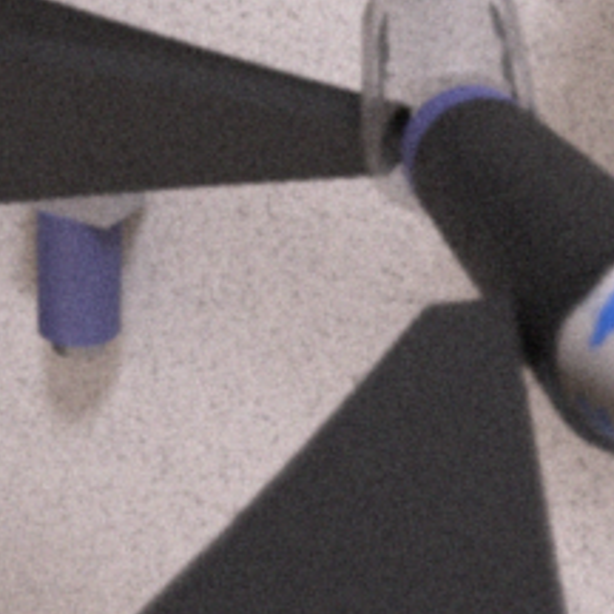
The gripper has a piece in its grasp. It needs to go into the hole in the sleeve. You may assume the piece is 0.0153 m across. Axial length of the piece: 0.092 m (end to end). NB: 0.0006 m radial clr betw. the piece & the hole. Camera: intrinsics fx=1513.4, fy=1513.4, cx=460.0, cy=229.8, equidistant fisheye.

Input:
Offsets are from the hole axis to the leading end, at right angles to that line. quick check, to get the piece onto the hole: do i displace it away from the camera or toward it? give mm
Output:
away from the camera, 1 mm

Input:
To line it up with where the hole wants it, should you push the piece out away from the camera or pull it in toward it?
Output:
Push out

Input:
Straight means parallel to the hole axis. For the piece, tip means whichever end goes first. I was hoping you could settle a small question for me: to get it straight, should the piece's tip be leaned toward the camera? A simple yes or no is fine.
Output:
Yes

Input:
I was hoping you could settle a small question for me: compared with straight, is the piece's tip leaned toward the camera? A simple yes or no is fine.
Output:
No

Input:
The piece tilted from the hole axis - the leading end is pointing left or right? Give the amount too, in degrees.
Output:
left, 9 degrees

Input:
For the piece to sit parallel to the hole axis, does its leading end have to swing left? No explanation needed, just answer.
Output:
no

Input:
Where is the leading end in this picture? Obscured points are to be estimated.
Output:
(468, 152)

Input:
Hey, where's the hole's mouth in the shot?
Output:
(453, 147)

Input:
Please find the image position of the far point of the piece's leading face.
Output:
(478, 209)

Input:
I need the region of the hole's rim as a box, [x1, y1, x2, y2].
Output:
[380, 84, 526, 207]

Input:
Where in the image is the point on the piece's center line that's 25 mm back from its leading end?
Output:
(514, 201)

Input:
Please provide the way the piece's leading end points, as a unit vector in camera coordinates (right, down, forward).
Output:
[-0.17, -0.24, 0.96]

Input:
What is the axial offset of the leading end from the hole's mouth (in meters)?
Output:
0.003 m

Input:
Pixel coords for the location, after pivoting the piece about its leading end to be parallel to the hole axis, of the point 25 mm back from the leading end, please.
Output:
(485, 292)
